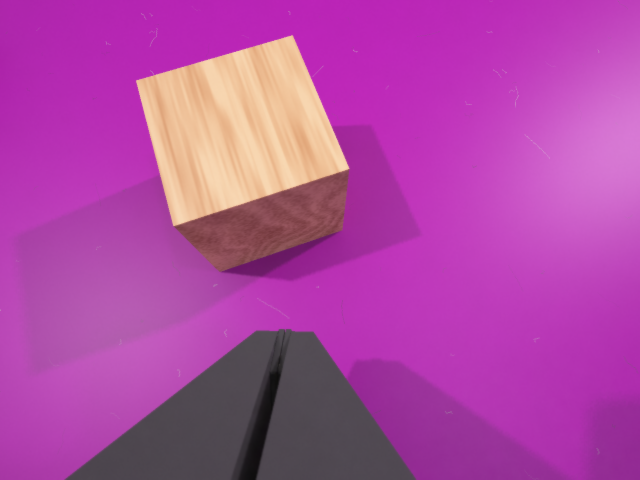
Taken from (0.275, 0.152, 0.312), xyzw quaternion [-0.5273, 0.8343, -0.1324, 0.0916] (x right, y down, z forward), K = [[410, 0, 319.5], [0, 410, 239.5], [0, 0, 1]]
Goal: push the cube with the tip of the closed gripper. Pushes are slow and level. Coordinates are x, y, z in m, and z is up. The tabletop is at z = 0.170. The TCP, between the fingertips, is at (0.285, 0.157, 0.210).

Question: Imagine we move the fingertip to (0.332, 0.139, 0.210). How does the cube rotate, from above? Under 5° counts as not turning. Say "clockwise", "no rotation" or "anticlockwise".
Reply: anticlockwise

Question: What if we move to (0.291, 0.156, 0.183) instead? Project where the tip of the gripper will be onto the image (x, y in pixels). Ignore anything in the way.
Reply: (290, 334)

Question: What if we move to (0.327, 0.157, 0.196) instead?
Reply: (234, 222)
